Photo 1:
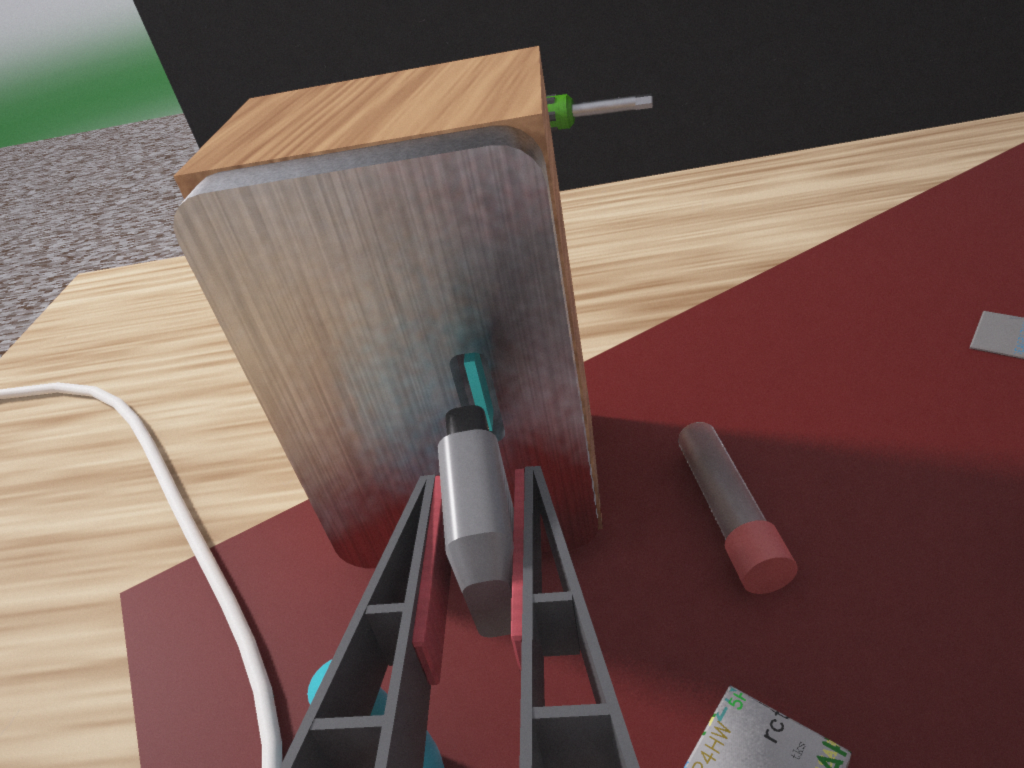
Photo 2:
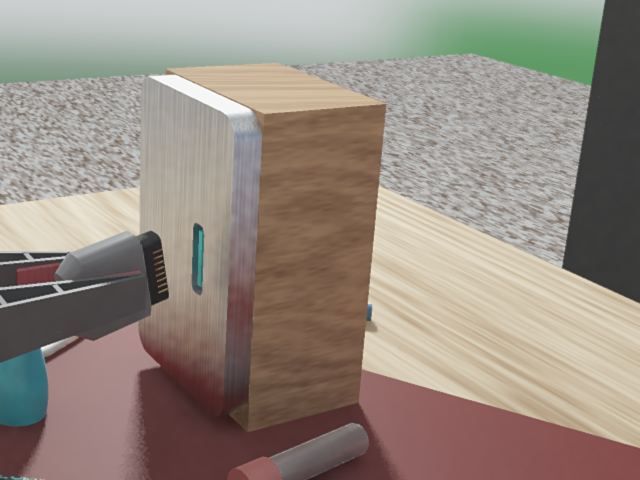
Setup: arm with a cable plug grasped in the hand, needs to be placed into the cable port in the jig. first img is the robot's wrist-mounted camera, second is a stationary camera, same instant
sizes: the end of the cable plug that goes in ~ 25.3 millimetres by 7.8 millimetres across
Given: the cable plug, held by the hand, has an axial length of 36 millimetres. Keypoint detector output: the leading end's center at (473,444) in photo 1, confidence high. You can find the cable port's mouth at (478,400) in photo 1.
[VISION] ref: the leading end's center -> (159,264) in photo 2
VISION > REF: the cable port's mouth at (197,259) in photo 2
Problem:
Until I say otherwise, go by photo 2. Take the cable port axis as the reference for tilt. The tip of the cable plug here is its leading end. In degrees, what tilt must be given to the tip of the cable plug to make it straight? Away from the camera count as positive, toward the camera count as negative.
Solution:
-2°
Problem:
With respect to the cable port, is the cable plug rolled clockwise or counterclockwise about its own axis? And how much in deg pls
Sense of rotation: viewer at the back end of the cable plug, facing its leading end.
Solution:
2 degrees clockwise
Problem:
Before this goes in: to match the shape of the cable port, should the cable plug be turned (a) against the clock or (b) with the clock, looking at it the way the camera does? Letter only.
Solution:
a
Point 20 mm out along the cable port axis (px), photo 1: (472,464)
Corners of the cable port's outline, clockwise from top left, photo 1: (446,356), (485,350), (507,440), (472,444)
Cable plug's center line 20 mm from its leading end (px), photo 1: (483,529)
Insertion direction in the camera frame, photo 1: [0.02, -0.62, 0.79]
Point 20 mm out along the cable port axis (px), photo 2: (144,267)
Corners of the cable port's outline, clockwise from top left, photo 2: (193,220), (204,228), (202,297), (191,289)
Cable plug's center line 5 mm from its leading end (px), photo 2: (147,270)
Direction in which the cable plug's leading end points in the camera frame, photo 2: [0.76, -0.34, 0.55]
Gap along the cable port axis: 14 mm
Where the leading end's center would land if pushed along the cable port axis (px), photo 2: (197,258)
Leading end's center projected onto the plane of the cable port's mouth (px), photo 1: (477,399)
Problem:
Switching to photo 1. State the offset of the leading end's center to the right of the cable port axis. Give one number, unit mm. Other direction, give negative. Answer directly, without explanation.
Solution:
0
